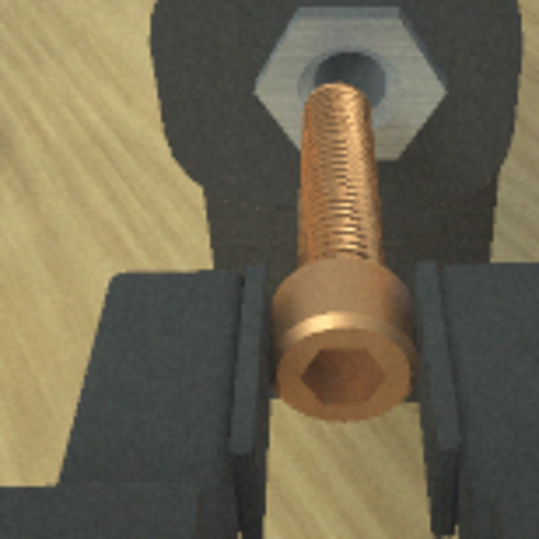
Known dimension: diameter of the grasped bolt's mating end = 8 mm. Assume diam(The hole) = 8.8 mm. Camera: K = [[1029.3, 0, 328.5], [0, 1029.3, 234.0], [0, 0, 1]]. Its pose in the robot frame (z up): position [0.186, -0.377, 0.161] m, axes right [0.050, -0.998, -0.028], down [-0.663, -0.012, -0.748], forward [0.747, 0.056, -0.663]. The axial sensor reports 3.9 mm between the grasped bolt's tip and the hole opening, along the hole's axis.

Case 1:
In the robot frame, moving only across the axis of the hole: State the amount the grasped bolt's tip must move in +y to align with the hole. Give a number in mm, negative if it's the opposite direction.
-1.3
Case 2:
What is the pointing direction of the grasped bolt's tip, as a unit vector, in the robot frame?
[1.00, 0.06, -0.08]
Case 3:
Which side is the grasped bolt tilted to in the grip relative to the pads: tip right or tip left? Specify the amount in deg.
0°
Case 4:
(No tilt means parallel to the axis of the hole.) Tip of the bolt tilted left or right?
Left
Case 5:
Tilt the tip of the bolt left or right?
Right
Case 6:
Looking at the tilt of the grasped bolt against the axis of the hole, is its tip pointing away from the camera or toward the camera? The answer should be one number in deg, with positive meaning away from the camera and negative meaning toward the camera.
5
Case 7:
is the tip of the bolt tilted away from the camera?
yes
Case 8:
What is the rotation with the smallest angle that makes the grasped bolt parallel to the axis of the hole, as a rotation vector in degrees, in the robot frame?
[0, -4, -3]
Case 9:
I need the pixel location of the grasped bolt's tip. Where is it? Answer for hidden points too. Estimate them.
x=337, y=111
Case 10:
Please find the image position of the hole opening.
x=350, y=92
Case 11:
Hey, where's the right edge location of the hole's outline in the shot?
x=387, y=94
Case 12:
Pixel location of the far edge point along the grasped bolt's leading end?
x=335, y=140
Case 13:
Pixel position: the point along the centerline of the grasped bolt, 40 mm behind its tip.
x=343, y=357
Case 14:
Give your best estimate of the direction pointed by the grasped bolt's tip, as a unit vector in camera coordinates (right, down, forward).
[-0.01, -0.60, 0.80]
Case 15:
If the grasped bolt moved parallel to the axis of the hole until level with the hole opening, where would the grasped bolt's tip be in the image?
x=338, y=92
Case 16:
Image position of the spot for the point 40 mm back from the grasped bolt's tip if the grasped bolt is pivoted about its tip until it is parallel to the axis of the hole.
x=316, y=383
